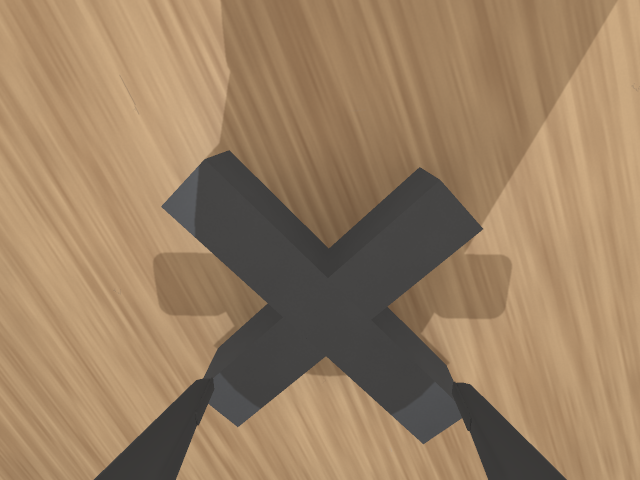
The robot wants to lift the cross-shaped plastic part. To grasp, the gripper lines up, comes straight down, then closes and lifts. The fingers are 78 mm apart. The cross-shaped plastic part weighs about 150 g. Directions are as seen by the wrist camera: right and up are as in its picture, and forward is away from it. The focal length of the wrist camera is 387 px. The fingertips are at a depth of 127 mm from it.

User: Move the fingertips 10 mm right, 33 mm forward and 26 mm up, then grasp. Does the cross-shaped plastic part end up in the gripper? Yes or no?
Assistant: Yes
